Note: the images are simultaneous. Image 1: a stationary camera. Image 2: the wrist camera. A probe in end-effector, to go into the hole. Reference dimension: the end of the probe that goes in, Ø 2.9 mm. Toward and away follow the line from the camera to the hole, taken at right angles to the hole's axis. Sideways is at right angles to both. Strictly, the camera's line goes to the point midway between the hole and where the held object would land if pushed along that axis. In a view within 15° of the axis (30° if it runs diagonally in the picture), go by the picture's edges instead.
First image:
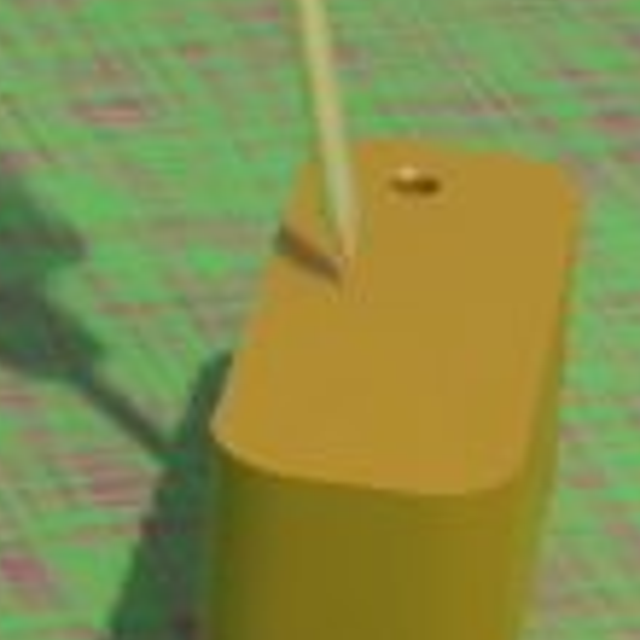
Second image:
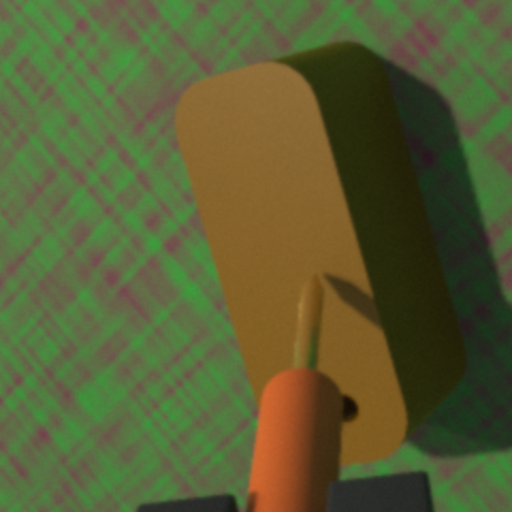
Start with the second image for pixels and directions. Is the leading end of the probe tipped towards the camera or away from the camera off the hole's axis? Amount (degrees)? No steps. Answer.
8 degrees away
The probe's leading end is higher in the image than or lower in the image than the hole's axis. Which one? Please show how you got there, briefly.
Leading end at (314, 274), hole at (344, 410)
Gap along the axis ≈ 1.6 mm
Pushed straight in, it lands at (319, 270)
Its miss has a component of 125.6 px up in the image
Scale that way ≈ 7.56 px/mm
Offset = 125.6 / 7.56 = 16.6 mm
Answer: Higher
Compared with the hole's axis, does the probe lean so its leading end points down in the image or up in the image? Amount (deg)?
25 degrees up
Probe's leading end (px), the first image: (350, 269)
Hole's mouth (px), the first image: (413, 181)
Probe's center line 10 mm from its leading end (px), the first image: (327, 134)
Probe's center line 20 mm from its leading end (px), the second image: (306, 360)
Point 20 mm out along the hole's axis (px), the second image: (276, 471)
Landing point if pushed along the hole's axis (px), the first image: (348, 289)
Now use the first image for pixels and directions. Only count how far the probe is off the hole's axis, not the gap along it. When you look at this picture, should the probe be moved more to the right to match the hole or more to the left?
right
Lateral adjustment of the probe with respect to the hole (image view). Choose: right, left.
Right
